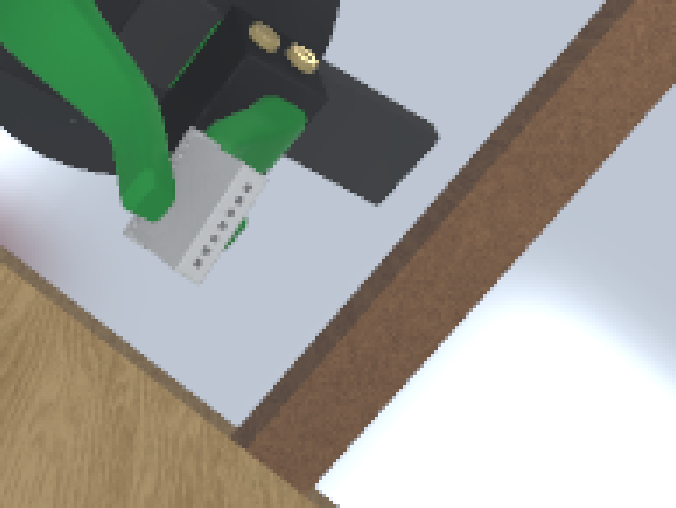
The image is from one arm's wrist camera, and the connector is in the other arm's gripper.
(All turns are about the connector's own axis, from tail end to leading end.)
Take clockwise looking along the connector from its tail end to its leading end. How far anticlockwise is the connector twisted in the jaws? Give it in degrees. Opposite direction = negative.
+5
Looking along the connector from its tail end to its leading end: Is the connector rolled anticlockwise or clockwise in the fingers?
Anticlockwise
